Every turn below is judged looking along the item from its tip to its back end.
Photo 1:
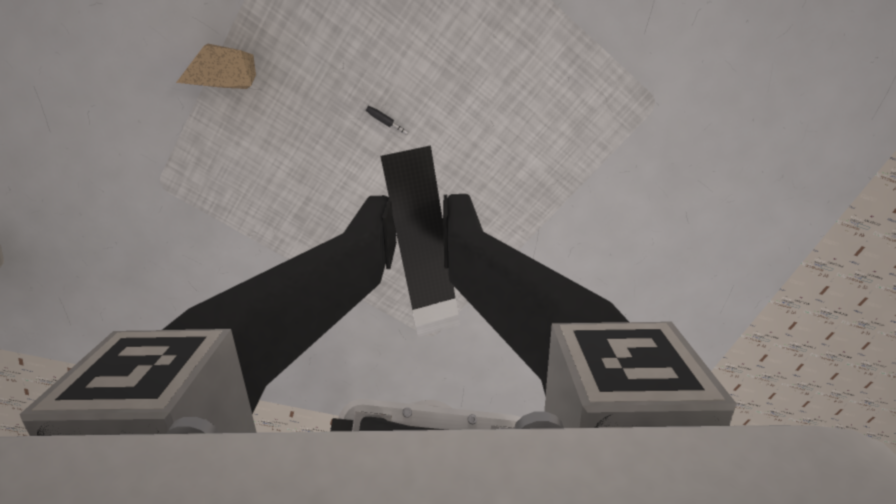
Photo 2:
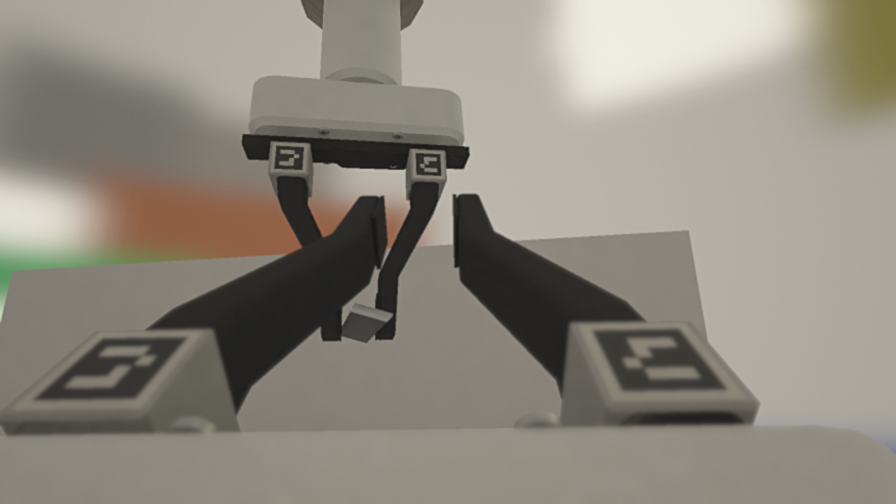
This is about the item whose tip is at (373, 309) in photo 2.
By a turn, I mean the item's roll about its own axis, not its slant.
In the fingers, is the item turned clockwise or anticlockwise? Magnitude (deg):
16° clockwise
